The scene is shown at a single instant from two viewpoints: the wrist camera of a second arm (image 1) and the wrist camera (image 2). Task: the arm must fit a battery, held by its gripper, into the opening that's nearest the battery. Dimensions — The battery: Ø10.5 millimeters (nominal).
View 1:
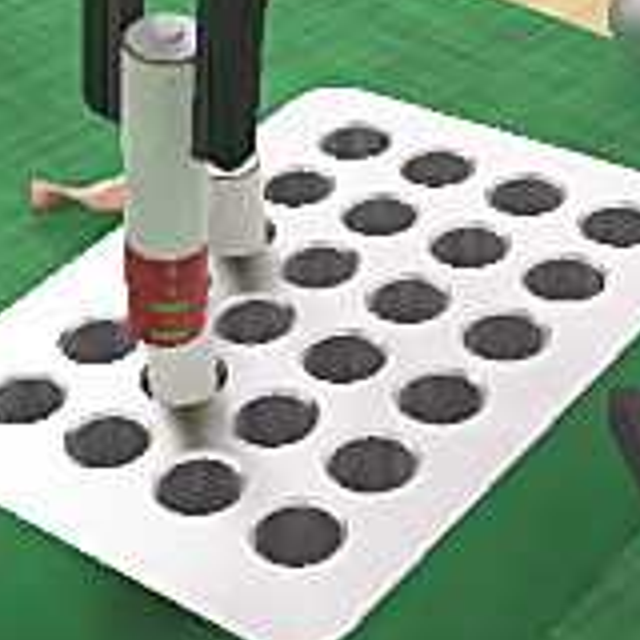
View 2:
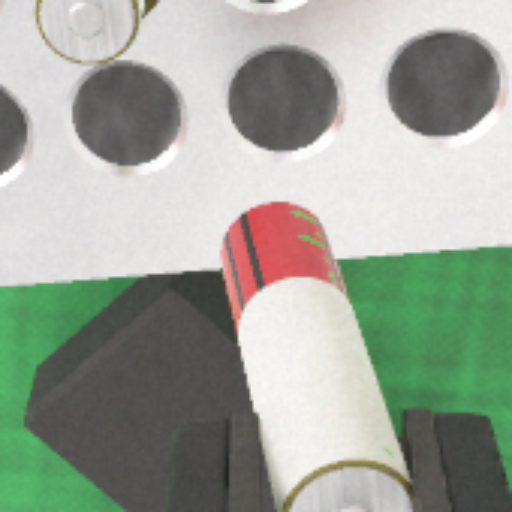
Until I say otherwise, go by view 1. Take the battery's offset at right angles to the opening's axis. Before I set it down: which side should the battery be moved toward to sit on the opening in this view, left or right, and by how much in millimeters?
Right, 2 millimeters
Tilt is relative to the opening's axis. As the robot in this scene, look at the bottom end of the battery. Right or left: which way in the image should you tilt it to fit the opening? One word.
right
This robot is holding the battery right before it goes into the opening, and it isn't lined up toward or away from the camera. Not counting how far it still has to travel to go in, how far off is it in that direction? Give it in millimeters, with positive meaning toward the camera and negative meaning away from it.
+1 mm
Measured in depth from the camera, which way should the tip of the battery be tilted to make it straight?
Toward the camera
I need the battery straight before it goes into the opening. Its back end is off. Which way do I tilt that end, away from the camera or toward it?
Away from the camera.
